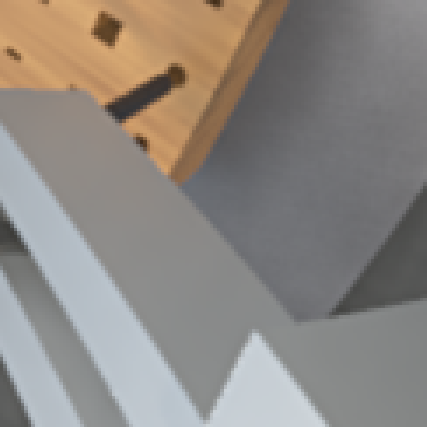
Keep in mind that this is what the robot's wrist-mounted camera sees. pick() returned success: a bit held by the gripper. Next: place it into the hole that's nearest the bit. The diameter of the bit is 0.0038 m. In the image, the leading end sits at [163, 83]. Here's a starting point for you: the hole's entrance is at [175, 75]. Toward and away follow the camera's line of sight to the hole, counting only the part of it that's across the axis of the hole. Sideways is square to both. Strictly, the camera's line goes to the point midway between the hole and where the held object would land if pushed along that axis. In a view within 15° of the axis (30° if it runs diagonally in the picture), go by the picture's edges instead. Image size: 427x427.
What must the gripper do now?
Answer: It's lined up and straight, so push it straight in.
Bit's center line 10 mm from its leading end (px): [139, 98]
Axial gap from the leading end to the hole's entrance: 5.4 mm
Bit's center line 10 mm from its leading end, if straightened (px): [139, 98]
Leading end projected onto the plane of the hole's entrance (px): [175, 76]
